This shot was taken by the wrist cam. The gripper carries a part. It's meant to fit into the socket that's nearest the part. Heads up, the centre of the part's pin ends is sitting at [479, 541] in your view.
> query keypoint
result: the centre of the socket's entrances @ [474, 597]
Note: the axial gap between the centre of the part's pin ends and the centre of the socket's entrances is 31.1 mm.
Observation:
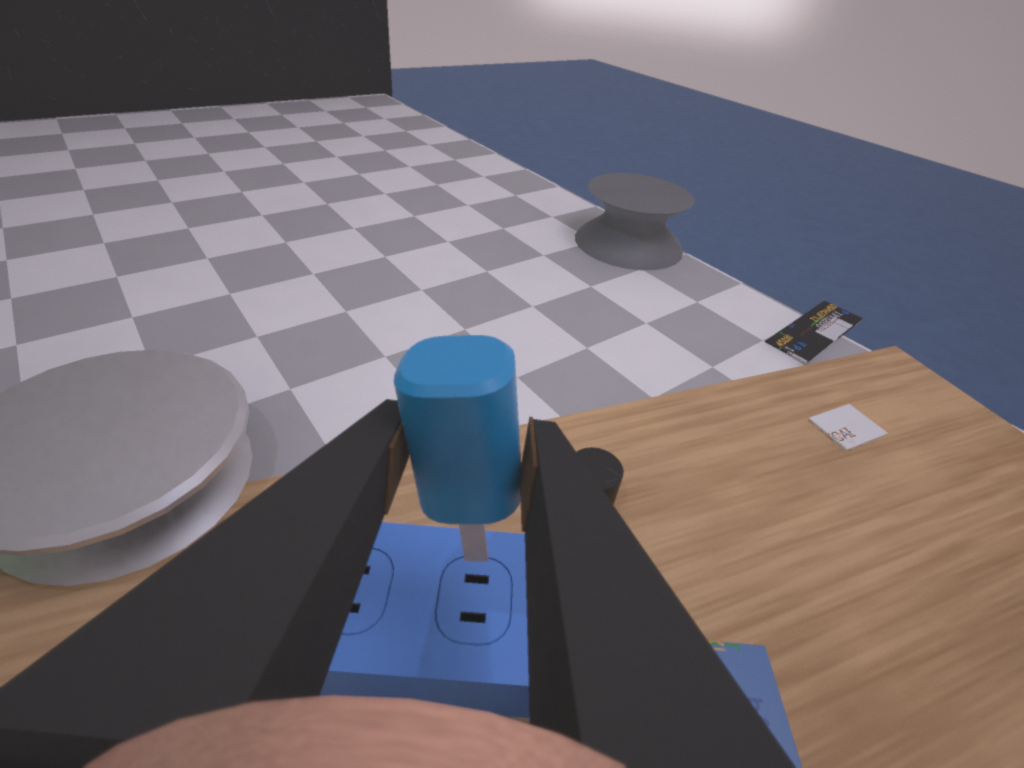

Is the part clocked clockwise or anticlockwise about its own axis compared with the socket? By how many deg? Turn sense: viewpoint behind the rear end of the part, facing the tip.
0°
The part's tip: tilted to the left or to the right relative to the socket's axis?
Right
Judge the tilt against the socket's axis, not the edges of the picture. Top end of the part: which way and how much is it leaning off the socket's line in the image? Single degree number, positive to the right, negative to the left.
-8°
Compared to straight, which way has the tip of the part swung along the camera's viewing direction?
Toward the camera
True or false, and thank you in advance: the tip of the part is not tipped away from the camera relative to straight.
True
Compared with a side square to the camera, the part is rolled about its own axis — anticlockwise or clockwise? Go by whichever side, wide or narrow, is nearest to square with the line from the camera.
Clockwise
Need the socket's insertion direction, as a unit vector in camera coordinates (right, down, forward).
[-0.08, 0.76, 0.65]
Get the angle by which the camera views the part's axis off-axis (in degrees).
40°
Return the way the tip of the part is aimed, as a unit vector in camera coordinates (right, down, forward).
[0.05, 0.83, 0.56]
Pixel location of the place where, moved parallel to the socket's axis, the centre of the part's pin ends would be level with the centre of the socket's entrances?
[474, 597]
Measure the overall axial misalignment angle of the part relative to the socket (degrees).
10°
